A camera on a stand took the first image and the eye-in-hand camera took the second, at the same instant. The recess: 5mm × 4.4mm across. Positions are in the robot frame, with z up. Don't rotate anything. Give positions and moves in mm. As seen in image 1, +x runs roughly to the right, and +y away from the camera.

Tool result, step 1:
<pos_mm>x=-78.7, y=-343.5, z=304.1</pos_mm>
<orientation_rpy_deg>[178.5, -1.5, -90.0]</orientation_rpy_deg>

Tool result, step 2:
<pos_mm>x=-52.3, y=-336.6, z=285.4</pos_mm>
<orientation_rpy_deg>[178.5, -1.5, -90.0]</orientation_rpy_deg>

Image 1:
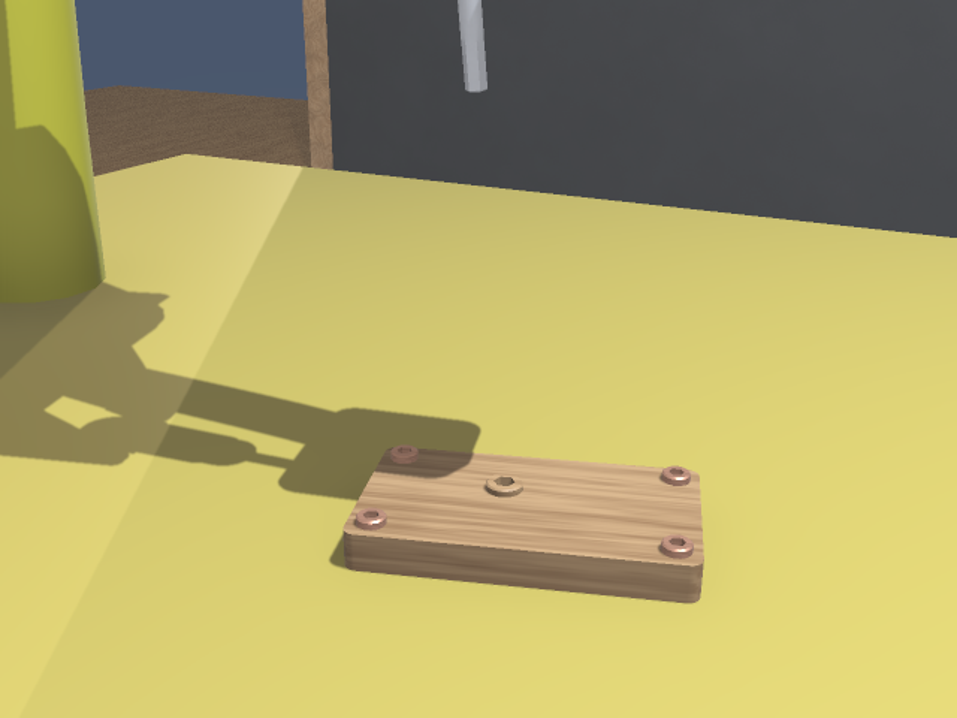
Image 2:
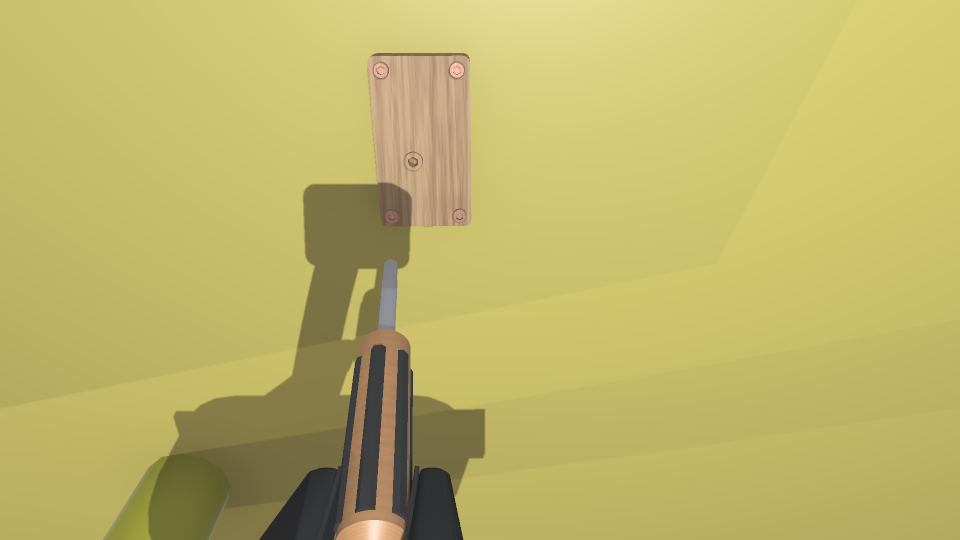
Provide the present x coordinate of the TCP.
-52.3 mm
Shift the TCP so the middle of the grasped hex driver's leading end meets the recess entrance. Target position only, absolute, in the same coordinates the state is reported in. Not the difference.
x=-45.4, y=-337.1, z=197.5
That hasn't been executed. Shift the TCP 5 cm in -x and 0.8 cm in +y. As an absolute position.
x=-102.3, y=-328.6, z=285.4
